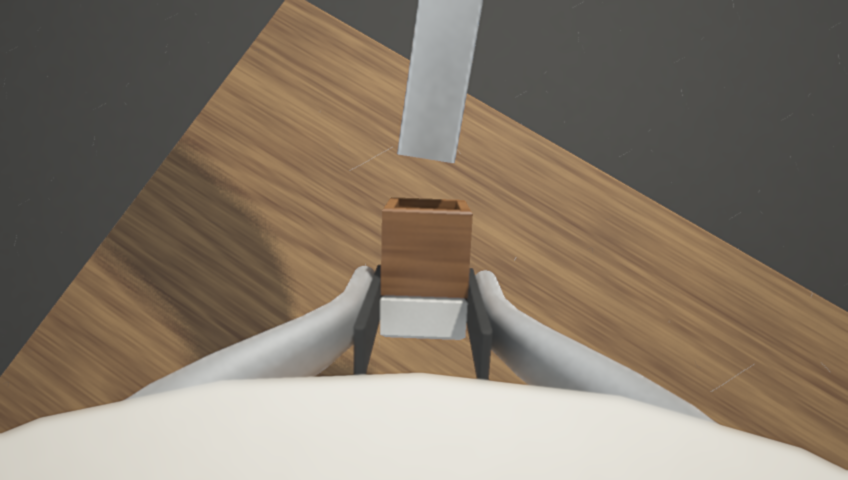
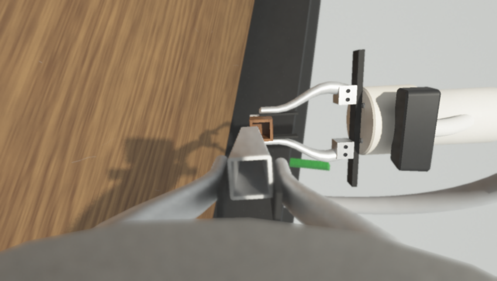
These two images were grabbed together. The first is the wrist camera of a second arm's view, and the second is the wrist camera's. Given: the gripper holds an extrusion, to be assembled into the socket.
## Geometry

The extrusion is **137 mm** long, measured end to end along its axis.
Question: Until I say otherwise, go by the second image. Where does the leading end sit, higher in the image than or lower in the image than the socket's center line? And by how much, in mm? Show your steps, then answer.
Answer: Leading end at (249, 135), socket at (261, 130)
Gap along the axis ≈ 11.3 mm
Pushed straight in, it lands at (250, 132)
Its miss has a component of 1.6 px down in the image
Scale that way ≈ 1.06 px/mm
Offset = 1.6 / 1.06 = 1.5 mm
So: Lower, 1.5 mm
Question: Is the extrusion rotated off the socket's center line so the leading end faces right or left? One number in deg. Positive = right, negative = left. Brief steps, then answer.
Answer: Leading end at (249, 135)
50 mm back along its center line: (250, 143)
If it were straight, that would be at (248, 151)
The difference has a component of 1.6 px right
At about 1.46 px/mm, that's 1.6 / 1.46 = 1.1 mm
Its rear end leans asin(1.1 / 50) = 1° that way, so its leading end points left
So: -1
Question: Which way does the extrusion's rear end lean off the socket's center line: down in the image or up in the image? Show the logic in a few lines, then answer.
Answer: Leading end at (249, 135)
50 mm back along its center line: (250, 143)
If it were straight, that would be at (248, 151)
The difference has a component of 8.6 px up in the image
At about 1.4 px/mm, that's 8.6 / 1.4 = 6.1 mm
Its rear end leans asin(6.1 / 50) = 7° that way, so its leading end points down in the image
So: Up
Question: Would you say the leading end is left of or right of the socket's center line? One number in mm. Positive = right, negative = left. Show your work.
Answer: Leading end at (249, 135), socket at (261, 130)
Gap along the axis ≈ 11.3 mm
Pushed straight in, it lands at (250, 132)
Its miss has a component of 11.3 px left
Scale that way ≈ 1.09 px/mm
Offset = 11.3 / 1.09 = 10.4 mm
So: -10.4
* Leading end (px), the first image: (425, 156)
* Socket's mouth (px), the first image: (427, 204)
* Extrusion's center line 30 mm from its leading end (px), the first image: (444, 37)
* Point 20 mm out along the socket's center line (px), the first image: (430, 122)
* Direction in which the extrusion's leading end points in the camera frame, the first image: [-0.16, 0.95, 0.26]
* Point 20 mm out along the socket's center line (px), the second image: (261, 135)
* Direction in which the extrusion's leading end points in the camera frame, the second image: [0.00, -0.13, 0.99]
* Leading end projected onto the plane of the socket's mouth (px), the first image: (424, 198)
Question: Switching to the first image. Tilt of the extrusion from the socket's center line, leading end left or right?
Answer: Left
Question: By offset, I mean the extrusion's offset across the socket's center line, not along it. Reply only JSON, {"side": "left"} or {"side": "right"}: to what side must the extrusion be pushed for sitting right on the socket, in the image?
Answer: {"side": "right"}
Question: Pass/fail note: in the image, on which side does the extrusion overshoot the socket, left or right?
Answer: Left
